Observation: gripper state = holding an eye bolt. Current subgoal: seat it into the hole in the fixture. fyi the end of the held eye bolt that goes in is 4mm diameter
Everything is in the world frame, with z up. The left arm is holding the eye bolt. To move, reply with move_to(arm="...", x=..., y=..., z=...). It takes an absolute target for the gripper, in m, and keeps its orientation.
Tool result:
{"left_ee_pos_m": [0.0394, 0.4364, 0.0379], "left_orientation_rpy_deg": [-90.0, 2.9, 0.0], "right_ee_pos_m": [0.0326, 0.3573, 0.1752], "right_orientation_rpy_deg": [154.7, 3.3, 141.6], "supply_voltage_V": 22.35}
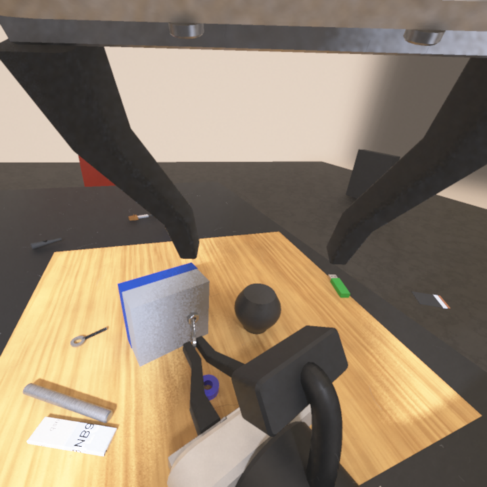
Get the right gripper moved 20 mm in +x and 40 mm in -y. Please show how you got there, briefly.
Now at [0.0326, 0.3573, 0.1752]
Move by [0.0200, -0.0400, 0.0000]
x: 0.0326 + 0.0200 = 0.0526
y: 0.3573 - 0.0400 = 0.3173
z: 0.1752 + 0.0000 = 0.1752
Answer: move_to(arm="right", x=0.0526, y=0.3173, z=0.1752)
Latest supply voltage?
22.35 V
